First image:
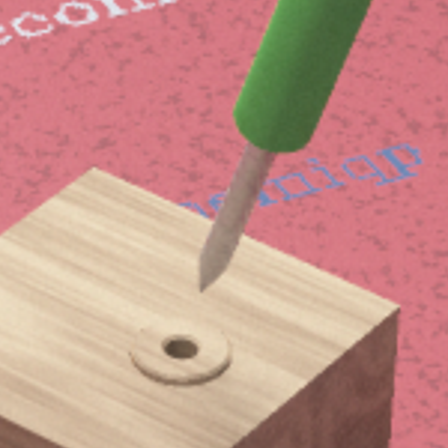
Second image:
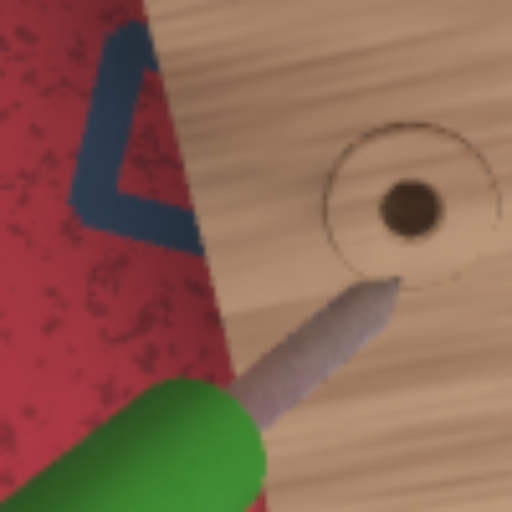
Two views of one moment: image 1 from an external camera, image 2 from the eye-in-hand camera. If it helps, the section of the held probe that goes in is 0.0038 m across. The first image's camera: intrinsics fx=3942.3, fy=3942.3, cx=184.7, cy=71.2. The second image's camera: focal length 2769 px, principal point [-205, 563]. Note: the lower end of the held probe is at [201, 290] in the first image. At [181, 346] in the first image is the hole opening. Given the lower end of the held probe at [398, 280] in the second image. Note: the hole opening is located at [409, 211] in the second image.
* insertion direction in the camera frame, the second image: [0.26, -0.42, 0.87]
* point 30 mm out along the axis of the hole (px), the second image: [376, 355]

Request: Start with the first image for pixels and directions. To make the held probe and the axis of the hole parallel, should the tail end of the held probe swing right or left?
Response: left

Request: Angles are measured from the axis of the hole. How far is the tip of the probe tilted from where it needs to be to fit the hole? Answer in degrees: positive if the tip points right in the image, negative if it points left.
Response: -14.0°
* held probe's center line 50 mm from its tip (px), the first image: [317, 18]
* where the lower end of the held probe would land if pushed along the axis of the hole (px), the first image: [199, 338]
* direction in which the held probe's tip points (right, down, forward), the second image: [0.56, -0.41, 0.72]
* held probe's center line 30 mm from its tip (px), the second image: [207, 439]
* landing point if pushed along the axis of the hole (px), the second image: [406, 247]

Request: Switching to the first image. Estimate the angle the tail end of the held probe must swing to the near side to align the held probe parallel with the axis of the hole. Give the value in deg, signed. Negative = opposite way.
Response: -13.1

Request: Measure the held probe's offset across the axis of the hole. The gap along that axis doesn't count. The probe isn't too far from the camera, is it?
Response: Yes, it is.
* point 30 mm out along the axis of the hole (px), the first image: [188, 146]

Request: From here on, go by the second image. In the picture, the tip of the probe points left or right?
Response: right

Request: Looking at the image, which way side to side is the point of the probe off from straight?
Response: Right
